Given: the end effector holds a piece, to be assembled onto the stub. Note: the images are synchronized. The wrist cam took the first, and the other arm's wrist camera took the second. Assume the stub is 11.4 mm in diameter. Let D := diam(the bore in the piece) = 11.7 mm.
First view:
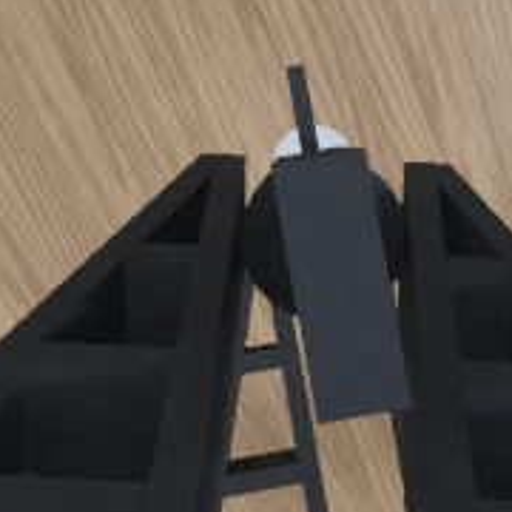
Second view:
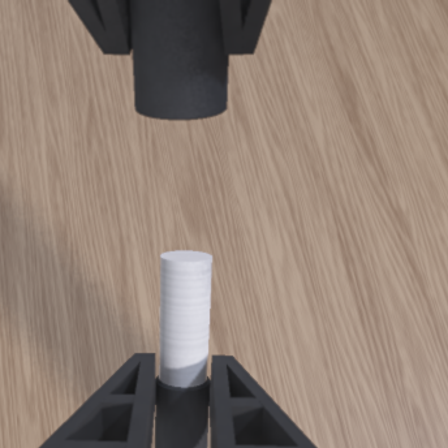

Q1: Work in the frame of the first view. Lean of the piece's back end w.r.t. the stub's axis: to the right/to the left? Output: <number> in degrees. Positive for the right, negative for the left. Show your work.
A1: Leading end at (319, 225)
50 mm back along its center line: (332, 262)
If it were straight, that would be at (321, 128)
The difference has a component of 10.0 px to the right
At about 12.26 px/mm, that's 10.0 / 12.26 = 0.8 mm
Its back end leans asin(0.8 / 50) = 1° that way, so its leading end points to the left
Answer: 1
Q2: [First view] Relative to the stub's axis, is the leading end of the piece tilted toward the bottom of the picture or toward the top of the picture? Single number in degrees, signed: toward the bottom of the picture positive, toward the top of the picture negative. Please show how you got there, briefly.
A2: Leading end at (319, 225)
50 mm back along its center line: (332, 262)
If it were straight, that would be at (321, 128)
The difference has a component of 130.8 px toward the bottom of the picture
At about 12.06 px/mm, that's 130.8 / 12.06 = 10.8 mm
Its back end leans asin(10.8 / 50) = 12° that way, so its leading end points toward the top of the picture
Answer: -12
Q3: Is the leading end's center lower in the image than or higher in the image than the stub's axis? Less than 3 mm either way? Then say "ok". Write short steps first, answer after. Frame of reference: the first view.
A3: Leading end at (319, 225), stub at (313, 164)
Gap along the axis ≈ 29.9 mm
Pushed straight on, it lands at (318, 259)
Its miss has a component of 94.8 px toward the bottom of the picture
Scale that way ≈ 7.12 px/mm
Offset = 94.8 / 7.12 = 13.3 mm
Answer: Lower
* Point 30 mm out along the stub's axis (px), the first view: (313, 114)
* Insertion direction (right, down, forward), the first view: [0.02, 0.18, 0.98]
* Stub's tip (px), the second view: (186, 256)
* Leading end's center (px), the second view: (180, 109)
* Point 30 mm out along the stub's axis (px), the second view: (190, 108)
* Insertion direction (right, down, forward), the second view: [-0.02, 0.92, 0.39]
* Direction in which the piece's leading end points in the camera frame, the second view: [0.01, 0.82, 0.58]
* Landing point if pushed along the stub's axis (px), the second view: (177, 270)
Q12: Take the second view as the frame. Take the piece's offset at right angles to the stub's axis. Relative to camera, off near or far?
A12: Near
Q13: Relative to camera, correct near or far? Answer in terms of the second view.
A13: Far
